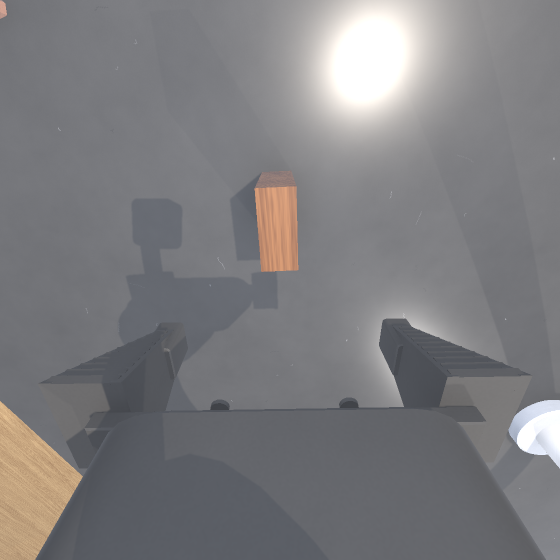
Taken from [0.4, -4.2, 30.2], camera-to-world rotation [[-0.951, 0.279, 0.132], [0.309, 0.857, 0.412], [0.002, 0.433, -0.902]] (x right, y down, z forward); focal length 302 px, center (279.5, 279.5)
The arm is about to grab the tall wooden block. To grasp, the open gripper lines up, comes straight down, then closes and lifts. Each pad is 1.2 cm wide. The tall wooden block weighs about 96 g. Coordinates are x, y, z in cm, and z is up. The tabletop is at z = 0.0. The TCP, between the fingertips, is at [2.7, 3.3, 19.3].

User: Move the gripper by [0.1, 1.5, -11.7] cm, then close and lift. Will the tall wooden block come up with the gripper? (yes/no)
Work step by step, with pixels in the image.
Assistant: Open fingertips: [232, 264] and [338, 262]
Their height above the table: 7.6 cm
Way in: clear.
The fingers overlap it by 2.0 cm from their tips.
Width at the pads: 2.7 cm
Once gripped, the pads press on it head-on.
Weight: about 96 g
Center of mass: [278, 215], 3.0 cm horizontally from the middle of where it's gripped
The pads can hold that.
Answer: yes
